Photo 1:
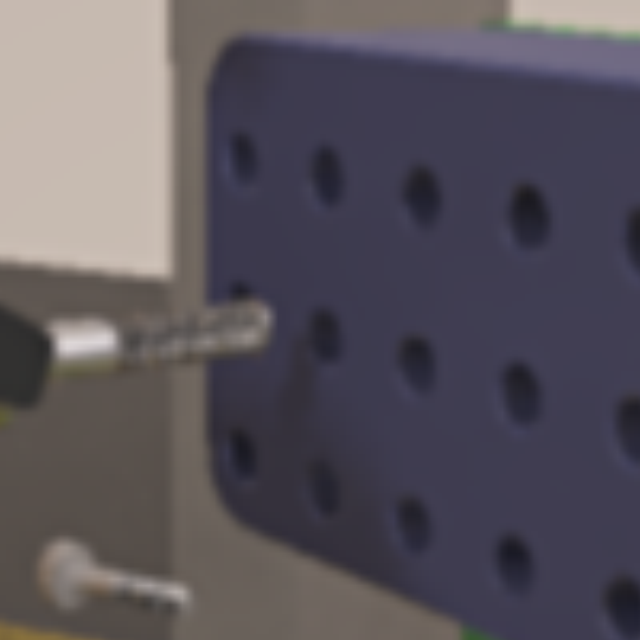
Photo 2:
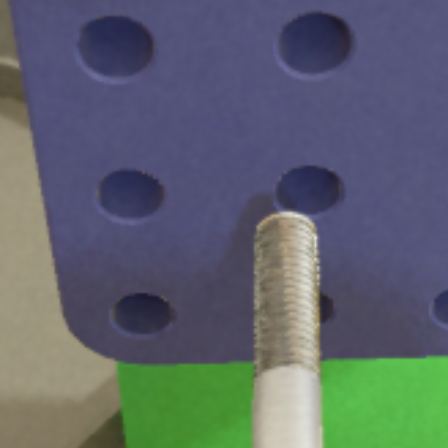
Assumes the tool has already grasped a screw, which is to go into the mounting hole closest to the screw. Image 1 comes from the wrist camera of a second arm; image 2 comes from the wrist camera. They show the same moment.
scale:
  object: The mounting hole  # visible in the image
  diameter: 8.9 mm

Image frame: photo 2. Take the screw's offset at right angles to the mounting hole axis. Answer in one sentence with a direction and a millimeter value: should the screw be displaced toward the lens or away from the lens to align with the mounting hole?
It should be displaced 2.2 mm away from the lens.
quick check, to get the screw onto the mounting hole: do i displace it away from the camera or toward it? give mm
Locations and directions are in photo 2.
away from the camera, 2.2 mm
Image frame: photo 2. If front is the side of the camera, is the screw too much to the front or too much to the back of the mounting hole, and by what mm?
Too much to the front, 2.2 mm.
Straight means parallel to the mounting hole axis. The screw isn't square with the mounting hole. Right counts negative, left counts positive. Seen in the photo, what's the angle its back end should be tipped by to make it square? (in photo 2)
-3°
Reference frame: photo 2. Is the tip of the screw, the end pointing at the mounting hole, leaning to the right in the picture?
Yes
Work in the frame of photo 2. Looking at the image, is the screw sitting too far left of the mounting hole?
Yes
